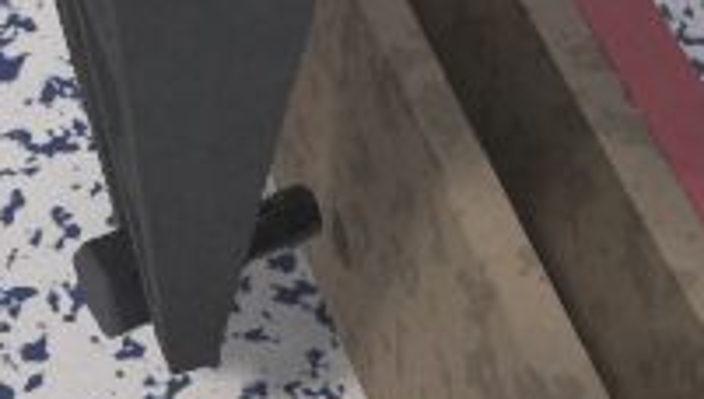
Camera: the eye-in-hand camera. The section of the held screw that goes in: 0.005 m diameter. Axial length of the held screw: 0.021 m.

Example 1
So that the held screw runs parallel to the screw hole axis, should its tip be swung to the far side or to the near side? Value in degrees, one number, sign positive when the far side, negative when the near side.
-11.0
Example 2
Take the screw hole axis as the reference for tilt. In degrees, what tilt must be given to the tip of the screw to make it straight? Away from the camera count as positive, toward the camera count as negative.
-11.0°
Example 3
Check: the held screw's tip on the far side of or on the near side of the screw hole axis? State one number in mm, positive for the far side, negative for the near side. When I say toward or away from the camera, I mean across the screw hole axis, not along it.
-4.4
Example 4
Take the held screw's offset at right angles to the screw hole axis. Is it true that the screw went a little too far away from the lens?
No
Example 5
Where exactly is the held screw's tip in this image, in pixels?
(308, 209)
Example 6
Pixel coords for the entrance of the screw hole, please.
(338, 236)
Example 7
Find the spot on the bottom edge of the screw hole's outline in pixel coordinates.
(345, 265)
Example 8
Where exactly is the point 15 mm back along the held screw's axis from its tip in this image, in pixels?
(155, 269)
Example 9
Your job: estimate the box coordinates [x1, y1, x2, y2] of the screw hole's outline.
[328, 207, 348, 266]
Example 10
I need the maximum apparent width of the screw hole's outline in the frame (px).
60
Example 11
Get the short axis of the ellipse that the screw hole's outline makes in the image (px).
14
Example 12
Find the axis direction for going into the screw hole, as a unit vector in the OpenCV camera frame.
[0.95, -0.29, 0.14]
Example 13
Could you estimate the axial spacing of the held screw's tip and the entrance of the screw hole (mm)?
3.0
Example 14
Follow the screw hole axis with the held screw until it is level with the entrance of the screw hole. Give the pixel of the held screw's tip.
(341, 200)
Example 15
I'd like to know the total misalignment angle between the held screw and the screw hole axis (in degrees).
12.3
